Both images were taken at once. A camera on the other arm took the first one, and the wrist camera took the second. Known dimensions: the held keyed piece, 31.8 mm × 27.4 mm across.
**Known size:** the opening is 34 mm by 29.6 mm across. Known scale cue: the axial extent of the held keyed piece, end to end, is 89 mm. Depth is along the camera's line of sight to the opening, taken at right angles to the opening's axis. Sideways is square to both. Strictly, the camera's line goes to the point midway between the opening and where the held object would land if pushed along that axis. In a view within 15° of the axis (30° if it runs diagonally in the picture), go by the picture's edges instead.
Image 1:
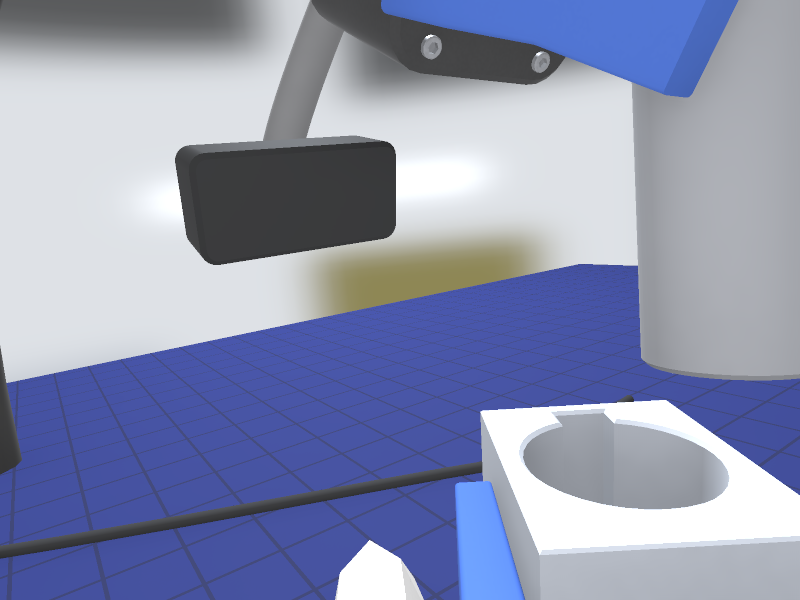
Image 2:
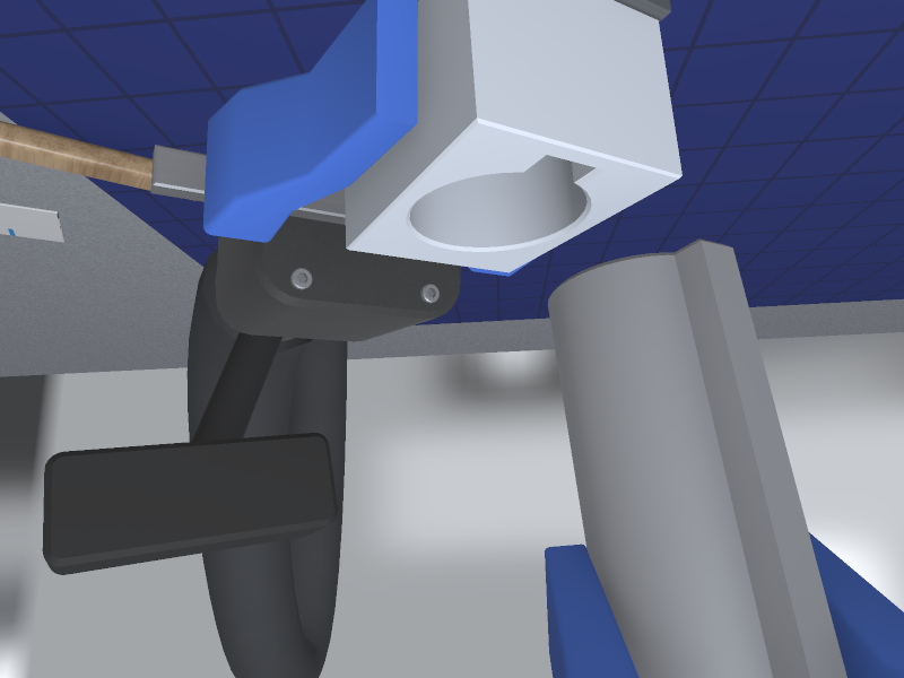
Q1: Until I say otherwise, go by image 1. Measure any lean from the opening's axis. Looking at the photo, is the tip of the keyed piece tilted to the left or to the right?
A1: To the right.

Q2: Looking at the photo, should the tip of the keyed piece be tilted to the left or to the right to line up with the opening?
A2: To the left.

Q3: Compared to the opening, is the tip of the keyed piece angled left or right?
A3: Right.

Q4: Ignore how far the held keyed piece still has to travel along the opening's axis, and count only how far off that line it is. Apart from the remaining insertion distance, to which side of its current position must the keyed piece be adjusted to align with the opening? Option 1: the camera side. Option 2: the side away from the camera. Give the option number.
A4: 1

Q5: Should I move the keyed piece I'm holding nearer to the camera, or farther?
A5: I should move it nearer.

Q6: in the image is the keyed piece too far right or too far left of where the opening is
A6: too far right

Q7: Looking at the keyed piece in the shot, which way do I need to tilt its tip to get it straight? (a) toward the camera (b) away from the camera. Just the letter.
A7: b

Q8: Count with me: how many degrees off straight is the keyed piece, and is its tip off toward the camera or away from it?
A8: 5 degrees, toward the camera.
